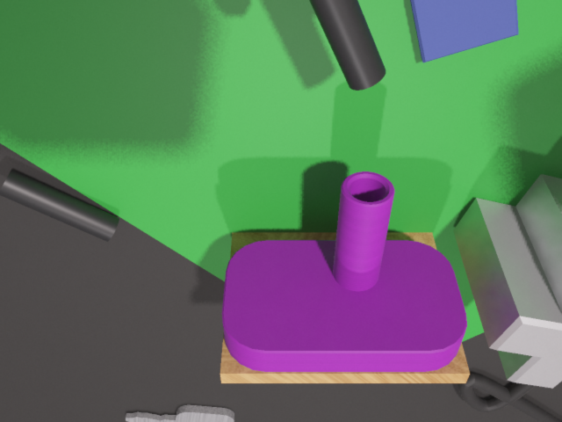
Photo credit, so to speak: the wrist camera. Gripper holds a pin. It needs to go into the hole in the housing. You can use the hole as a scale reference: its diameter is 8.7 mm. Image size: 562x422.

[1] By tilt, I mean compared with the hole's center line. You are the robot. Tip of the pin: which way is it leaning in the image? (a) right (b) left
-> a
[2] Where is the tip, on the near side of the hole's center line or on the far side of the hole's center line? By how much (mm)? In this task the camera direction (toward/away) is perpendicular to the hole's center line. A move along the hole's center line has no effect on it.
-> Far side, 0.3 mm
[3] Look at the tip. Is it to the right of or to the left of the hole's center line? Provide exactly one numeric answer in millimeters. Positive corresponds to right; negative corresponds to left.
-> -3.3
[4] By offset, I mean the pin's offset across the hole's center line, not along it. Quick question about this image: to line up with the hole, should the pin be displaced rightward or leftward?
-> It should be displaced rightward.
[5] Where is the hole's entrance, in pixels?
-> (368, 187)
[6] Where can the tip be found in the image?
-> (367, 77)
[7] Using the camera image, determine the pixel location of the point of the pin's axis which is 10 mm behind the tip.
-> (348, 35)
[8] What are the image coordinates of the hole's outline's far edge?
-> (369, 175)
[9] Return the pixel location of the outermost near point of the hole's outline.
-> (366, 199)
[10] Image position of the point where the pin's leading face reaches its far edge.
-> (368, 67)
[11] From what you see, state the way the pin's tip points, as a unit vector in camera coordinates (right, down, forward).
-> [0.44, 0.67, 0.59]
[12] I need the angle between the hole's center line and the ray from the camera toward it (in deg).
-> 49.0°
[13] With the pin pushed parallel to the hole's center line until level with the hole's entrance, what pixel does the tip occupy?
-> (354, 184)
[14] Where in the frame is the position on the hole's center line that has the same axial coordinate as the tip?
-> (383, 80)
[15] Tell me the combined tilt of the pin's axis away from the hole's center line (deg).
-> 26.4°
